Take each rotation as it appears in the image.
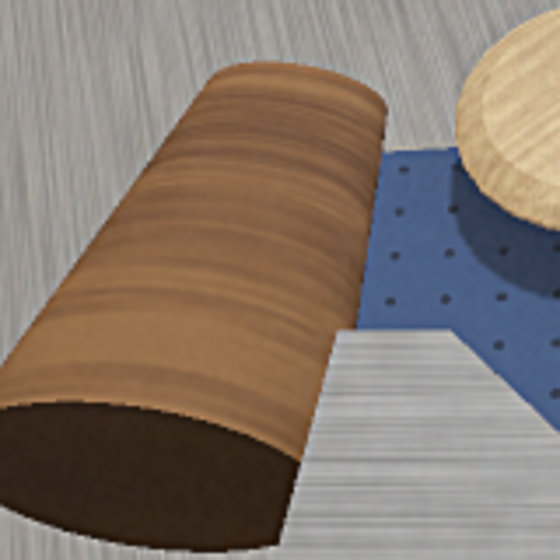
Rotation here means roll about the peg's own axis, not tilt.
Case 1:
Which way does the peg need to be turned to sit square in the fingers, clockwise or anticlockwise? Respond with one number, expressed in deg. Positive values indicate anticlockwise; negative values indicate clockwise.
+9

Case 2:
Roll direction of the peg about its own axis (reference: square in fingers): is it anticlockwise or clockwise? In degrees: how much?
clockwise, 9 degrees

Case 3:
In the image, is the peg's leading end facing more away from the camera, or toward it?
away
